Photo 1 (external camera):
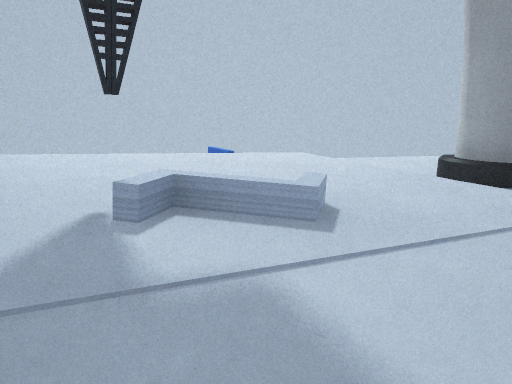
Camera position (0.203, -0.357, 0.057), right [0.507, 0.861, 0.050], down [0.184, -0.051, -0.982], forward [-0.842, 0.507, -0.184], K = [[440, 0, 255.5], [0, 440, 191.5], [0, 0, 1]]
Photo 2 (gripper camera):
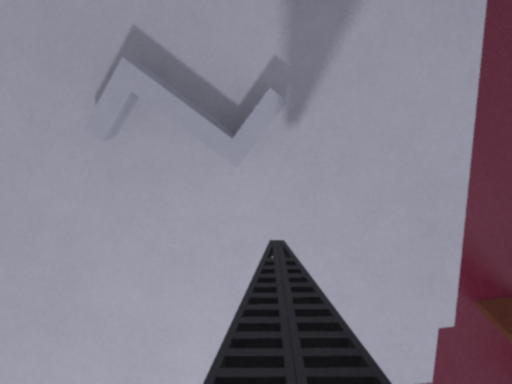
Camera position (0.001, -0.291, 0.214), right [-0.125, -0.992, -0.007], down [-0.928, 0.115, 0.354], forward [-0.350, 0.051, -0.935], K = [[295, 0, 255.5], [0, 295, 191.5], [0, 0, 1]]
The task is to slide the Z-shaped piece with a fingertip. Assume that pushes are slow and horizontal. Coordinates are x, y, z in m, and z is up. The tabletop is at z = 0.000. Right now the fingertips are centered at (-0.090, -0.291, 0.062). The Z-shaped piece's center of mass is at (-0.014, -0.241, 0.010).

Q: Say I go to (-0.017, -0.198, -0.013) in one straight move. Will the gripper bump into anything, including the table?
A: Yes
